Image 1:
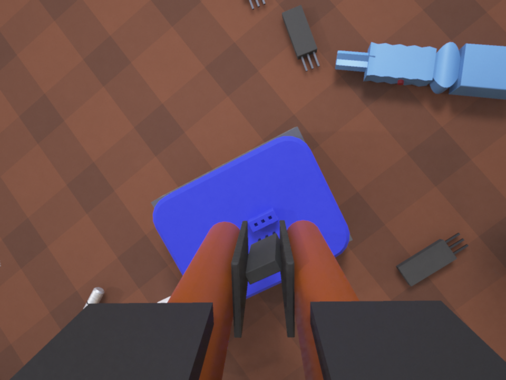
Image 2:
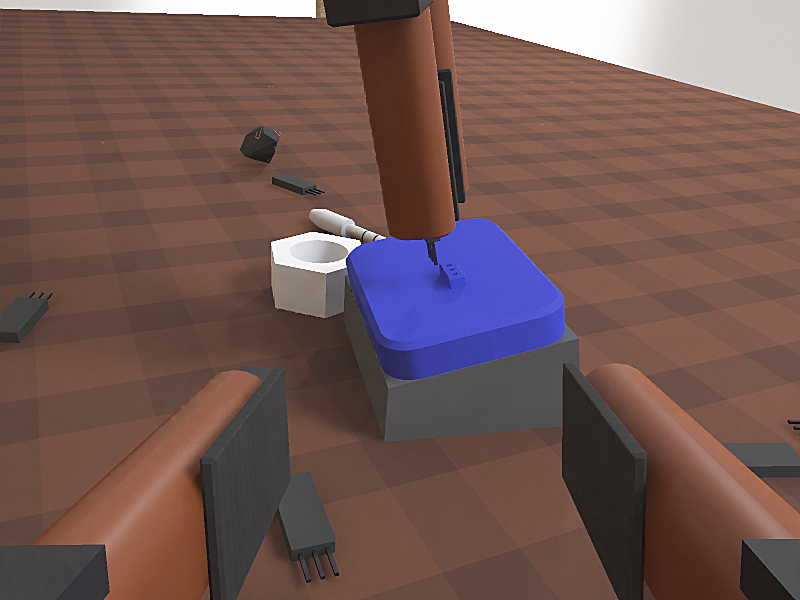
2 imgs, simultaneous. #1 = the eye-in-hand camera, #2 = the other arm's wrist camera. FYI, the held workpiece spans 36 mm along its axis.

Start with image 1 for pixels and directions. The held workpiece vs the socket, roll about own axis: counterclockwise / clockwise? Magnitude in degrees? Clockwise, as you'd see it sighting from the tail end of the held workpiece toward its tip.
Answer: 0 degrees

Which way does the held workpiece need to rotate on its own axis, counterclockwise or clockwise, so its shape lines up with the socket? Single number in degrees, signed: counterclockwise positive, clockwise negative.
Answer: 0

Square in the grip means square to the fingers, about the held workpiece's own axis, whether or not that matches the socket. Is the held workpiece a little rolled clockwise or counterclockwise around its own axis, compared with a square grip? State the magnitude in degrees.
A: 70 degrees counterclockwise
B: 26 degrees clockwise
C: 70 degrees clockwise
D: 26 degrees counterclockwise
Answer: D

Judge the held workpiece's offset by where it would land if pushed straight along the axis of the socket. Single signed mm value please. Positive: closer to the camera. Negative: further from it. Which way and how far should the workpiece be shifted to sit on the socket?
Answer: 5

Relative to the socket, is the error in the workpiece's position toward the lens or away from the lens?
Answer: Away from the lens

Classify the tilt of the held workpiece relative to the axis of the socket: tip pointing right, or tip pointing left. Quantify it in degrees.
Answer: Right, 3 degrees

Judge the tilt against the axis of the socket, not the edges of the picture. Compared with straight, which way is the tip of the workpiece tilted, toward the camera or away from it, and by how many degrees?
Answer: Toward the camera, 2°

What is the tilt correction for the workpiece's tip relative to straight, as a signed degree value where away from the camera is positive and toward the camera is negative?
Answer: +2°

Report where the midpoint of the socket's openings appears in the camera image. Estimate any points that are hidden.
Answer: (263,221)

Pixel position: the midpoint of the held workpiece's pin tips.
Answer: (267,236)

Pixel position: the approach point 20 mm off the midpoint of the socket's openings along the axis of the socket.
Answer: (262,234)

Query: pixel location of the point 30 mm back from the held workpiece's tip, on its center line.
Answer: (263,264)

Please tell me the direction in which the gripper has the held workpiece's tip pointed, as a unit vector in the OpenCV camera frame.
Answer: [0.08, -0.19, 0.98]

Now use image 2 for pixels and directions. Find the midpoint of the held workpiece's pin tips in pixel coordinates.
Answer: (433,261)

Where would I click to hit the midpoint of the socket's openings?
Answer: (451,269)

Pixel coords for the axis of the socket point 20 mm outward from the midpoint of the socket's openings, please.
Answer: (444,214)

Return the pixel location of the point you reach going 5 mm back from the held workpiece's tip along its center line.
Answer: (431,247)

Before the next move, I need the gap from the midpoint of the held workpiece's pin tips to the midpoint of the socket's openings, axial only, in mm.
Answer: 4 mm

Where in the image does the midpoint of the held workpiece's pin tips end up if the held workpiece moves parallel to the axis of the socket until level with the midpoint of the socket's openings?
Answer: (434,272)

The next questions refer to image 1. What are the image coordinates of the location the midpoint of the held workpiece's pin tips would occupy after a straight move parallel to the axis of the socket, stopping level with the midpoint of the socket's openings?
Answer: (267,233)

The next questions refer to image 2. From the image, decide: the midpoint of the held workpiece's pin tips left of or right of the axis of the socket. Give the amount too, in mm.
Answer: Left, 6 mm

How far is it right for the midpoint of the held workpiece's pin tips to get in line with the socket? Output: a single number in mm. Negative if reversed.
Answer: 6
